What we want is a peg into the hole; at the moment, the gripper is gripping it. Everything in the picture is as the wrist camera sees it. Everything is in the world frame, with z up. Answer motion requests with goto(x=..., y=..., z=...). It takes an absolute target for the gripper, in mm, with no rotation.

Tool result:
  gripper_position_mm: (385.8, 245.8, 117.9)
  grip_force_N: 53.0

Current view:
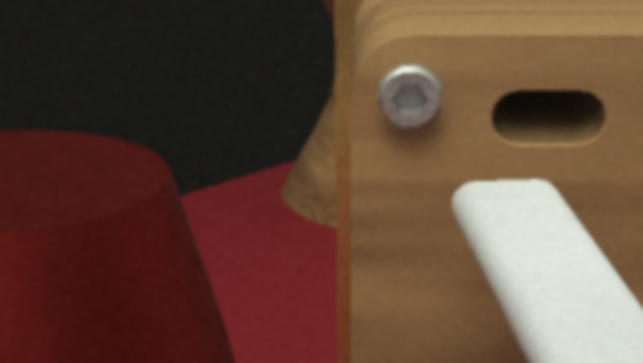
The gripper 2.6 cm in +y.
goto(x=385.8, y=271.8, z=117.9)
